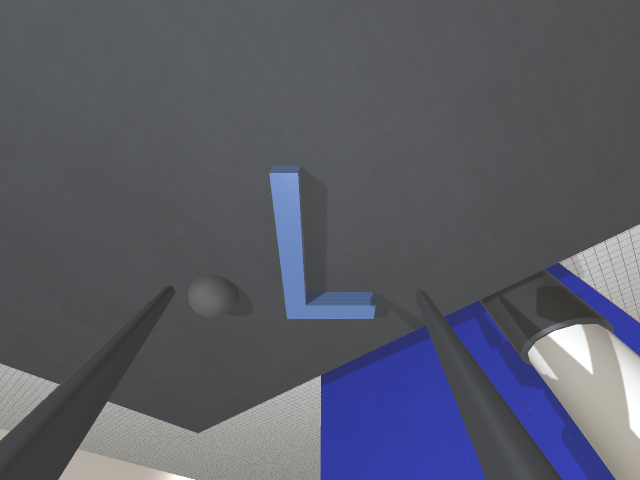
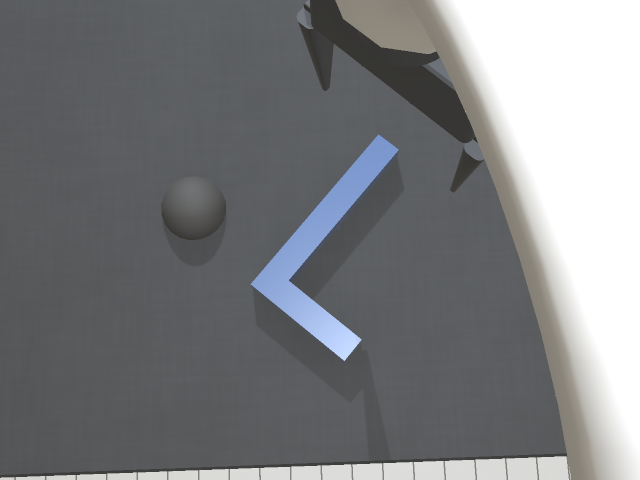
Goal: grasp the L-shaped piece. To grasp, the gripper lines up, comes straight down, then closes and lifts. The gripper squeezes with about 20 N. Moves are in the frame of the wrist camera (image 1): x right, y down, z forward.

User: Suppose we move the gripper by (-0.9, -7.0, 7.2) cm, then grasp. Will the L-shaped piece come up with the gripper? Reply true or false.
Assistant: true

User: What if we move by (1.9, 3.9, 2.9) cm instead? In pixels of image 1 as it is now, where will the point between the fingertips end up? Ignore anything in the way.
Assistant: (334, 350)

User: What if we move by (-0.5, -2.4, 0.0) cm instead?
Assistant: (284, 237)

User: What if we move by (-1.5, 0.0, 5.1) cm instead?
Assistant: (280, 274)

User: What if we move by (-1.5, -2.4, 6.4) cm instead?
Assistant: (283, 238)
